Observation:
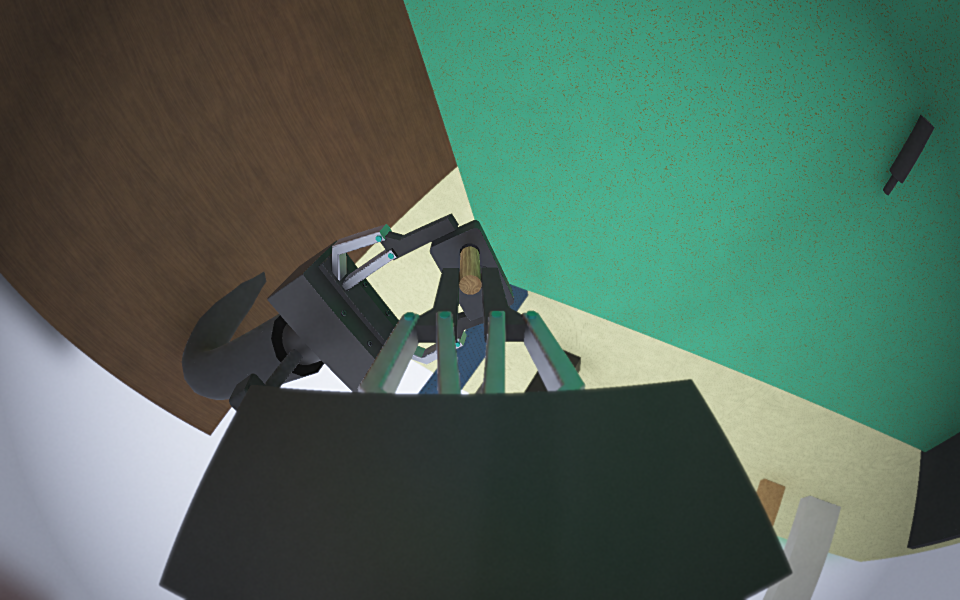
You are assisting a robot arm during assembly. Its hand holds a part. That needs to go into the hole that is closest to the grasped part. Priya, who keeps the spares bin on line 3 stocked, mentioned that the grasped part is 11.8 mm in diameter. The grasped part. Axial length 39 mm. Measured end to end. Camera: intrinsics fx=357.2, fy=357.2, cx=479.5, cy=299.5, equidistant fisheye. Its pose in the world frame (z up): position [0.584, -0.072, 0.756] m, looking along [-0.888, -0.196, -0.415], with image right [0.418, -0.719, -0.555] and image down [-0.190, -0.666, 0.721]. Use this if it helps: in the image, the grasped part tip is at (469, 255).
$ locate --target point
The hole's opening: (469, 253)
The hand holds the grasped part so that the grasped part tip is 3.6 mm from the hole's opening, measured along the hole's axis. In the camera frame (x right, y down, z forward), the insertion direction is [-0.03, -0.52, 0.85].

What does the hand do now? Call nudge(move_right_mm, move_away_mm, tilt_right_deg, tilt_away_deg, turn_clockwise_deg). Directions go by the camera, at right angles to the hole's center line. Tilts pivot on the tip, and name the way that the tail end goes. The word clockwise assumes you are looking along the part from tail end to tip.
nudge(-0.1, 0.1, 0, 0, 0)
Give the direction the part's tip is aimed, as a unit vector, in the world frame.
[-0.67, 0.20, -0.71]
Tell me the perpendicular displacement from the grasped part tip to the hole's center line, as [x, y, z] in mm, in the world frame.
[-0.1, 0.0, 0.1]
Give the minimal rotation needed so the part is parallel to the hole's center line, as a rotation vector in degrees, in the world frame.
[0, 0, 0]
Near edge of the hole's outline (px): (469, 244)
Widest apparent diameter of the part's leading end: 19 px
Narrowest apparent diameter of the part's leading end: 17 px
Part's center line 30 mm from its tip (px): (470, 277)
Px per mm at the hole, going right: 1.6
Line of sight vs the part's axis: 24°
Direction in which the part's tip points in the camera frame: [-0.03, -0.52, 0.86]
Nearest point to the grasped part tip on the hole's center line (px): (469, 255)
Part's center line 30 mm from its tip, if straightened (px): (470, 277)
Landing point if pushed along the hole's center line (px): (469, 252)
